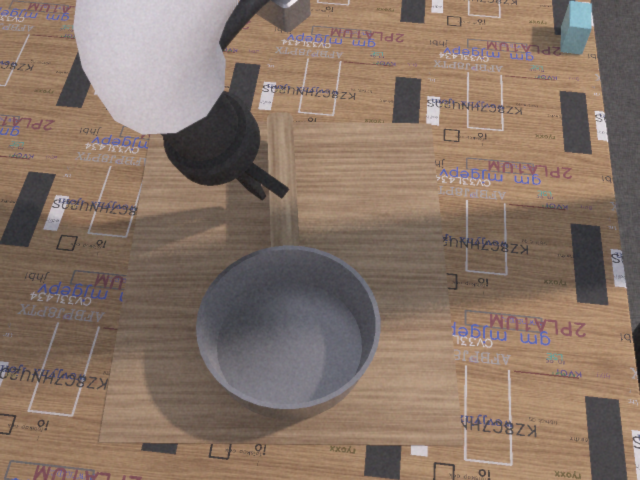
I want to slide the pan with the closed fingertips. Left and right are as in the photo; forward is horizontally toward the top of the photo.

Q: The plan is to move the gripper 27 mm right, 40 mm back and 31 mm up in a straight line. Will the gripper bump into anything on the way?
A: Yes.
